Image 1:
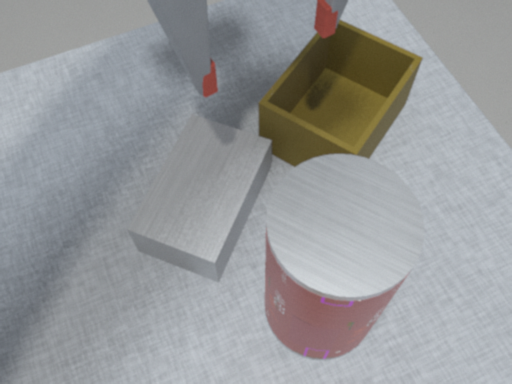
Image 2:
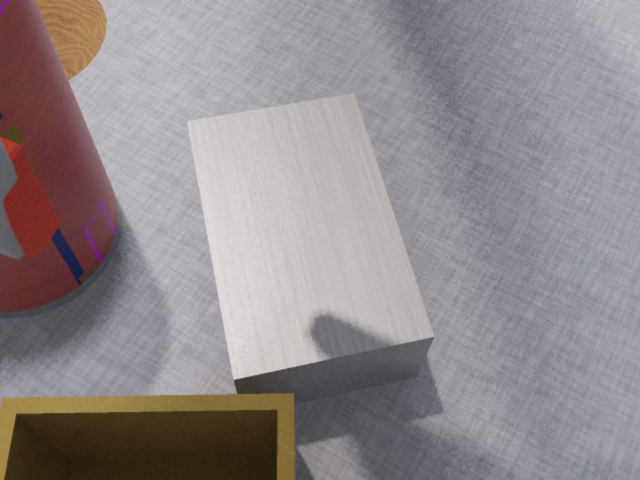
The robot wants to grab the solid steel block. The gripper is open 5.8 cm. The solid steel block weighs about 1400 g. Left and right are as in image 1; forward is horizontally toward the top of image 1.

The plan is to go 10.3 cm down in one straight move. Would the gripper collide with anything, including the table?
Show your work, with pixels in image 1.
Path of the gripper's tip: [267, 58] to [266, 170]
Height above the table: 13.4 cm to 3.1 cm
After 8.3 cm, a finger hits the tray at [317, 131].
Answer: Yes
